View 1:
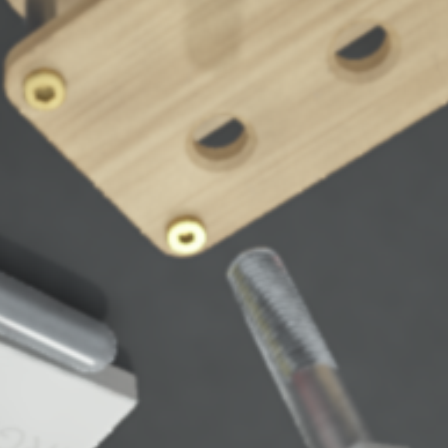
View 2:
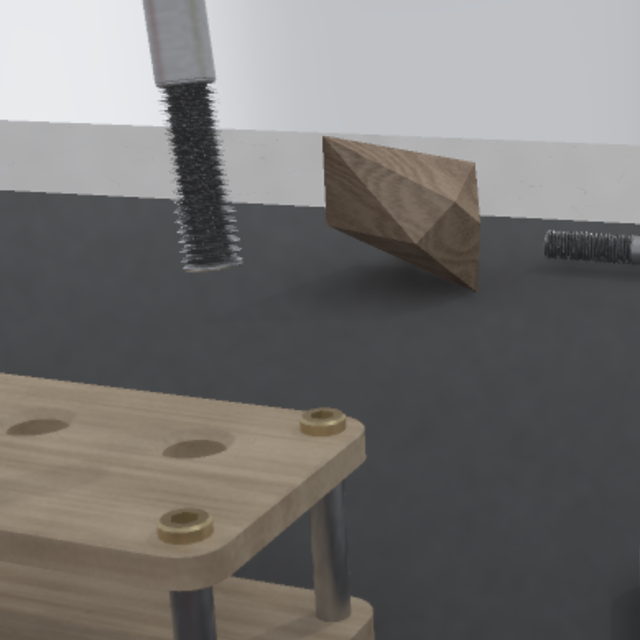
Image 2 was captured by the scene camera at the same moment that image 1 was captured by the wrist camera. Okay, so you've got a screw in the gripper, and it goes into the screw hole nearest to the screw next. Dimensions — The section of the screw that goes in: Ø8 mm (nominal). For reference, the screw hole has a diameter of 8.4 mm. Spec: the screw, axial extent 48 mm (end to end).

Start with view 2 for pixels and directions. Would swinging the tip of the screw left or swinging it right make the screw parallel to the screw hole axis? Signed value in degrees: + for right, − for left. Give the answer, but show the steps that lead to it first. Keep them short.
Tip at (213, 268)
30 mm back along its center line: (178, 34)
If it were straight, that would be at (194, 34)
The difference has a component of 15.7 px left
At about 8.15 px/mm, that's 15.7 / 8.15 = 1.9 mm
Its tail end leans asin(1.9 / 30) = 4° that way, so its tip points right
Final answer: -4

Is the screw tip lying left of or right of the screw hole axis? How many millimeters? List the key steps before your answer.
Tip at (213, 268), screw hole at (193, 442)
Gap along the axis ≈ 22.7 mm
Pushed straight in, it lands at (226, 429)
Its miss has a component of 33.5 px right
Scale that way ≈ 7.61 px/mm
Offset = 33.5 / 7.61 = 4.4 mm
Final answer: 4.4 mm right

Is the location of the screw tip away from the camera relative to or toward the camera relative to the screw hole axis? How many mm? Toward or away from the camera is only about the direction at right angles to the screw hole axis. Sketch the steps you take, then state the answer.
View 2: tip at (213, 268), screw hole at (193, 442)
View 1: tip at (253, 268), screw hole at (221, 143)
Let g be the gap along the axis, d the offset away from view 2's camera, and s the offset to the right in view 2
s ≈ 4.4 mm
In view 2 it looks 22.5 mm out along the axis: 0.93 g + 0.36 d = 22.5
In view 1 it looks 0.9 mm across the axis (right is positive): 0.85 d - 0.53 s = 0.9
Solving: g = 22.7 mm, d = 3.8 mm
Final answer: 3.8 mm away

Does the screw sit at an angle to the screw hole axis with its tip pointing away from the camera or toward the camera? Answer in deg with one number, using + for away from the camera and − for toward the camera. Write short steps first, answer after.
If it were straight, the screw would be seen about 75° from end-on
It's seen about 85° from end-on
Its tail end leans 85 - 75 = 10° away from the camera, so its tip points toward the camera
Final answer: -10
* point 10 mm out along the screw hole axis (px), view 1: (229, 183)
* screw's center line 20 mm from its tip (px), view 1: (301, 364)
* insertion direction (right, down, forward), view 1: [-0.08, -0.68, 0.72]
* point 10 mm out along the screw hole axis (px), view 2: (187, 371)
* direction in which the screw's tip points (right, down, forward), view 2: [0.11, 0.98, 0.18]
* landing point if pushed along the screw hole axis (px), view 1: (233, 172)
